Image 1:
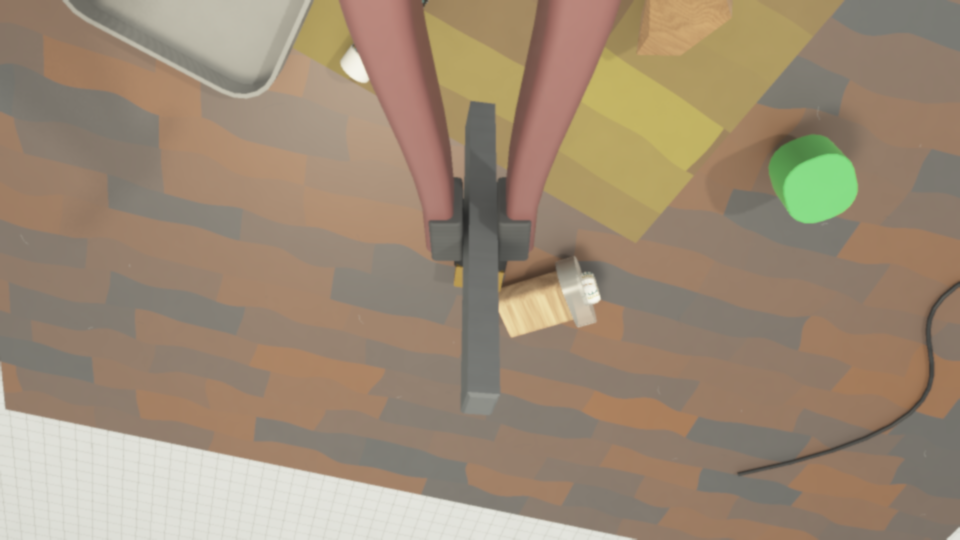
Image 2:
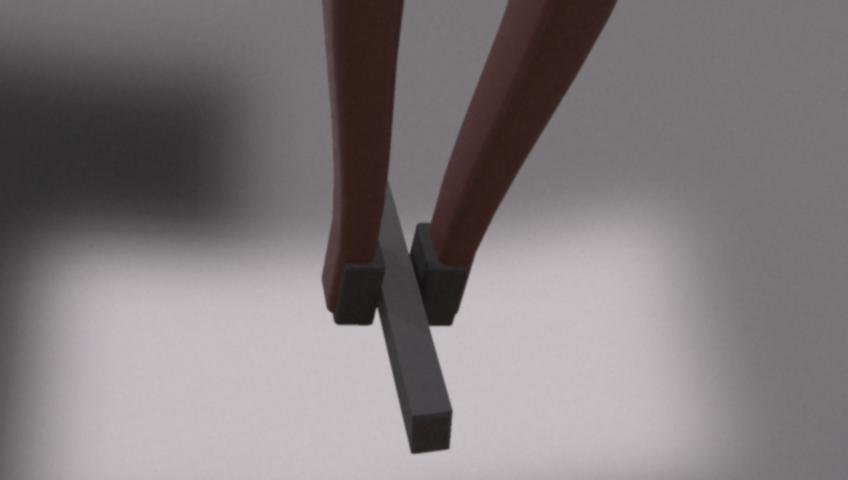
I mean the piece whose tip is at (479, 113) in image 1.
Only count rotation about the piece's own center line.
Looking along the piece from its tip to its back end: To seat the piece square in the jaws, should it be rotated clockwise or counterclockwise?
clockwise
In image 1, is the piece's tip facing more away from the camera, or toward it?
away
